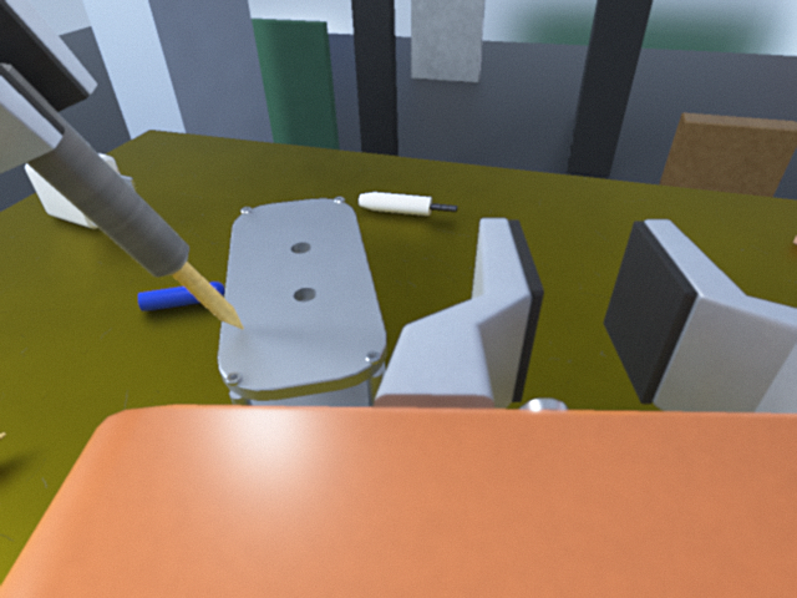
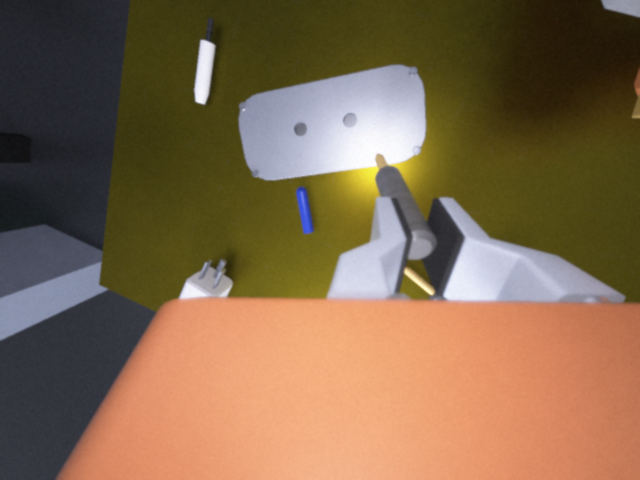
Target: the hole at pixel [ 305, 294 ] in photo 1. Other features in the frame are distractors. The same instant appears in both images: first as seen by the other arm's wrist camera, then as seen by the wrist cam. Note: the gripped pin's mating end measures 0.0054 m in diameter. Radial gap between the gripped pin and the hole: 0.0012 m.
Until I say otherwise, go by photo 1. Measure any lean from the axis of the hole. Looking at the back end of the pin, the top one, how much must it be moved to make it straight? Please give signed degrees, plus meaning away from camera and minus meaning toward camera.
+4.4°
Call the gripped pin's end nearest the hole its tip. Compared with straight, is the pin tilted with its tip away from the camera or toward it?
It's tilted with its tip away from the camera.
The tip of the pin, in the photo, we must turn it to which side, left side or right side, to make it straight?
left
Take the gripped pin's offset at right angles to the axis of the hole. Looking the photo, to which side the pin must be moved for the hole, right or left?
Right
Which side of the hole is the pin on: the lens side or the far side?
the lens side
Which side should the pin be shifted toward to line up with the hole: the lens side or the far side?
the far side
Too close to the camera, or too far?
Too close.
